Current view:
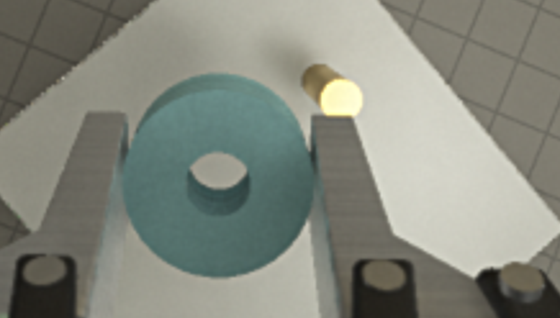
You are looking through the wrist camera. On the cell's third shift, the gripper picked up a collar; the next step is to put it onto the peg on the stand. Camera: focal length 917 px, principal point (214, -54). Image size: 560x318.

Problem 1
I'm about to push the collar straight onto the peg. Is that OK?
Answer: No. Tilt the collar's back end 5.2 deg right and 3.2 deg up in the image, pivoting on its leading end. Move the collar 22.9 mm right and 5.7 mm up in the image. Then slide it straight on.

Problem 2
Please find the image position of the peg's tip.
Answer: (341, 100)

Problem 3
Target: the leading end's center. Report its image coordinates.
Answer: (219, 159)

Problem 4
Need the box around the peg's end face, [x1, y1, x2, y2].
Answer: [321, 80, 361, 120]

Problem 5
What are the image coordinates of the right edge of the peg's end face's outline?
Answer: (361, 100)

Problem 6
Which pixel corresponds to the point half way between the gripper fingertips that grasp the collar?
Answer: (219, 160)

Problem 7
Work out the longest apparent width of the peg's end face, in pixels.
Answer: 41

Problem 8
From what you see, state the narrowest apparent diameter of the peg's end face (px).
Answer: 40

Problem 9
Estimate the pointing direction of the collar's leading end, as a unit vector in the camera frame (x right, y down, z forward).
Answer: [0.02, -0.07, 1.00]

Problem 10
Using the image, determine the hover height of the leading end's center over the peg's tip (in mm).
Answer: 17.3

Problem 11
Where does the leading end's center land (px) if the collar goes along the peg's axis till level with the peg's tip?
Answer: (211, 134)

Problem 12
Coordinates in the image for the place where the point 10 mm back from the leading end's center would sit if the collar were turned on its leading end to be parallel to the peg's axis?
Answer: (224, 176)

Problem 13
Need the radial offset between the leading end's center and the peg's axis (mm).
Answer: 23.6
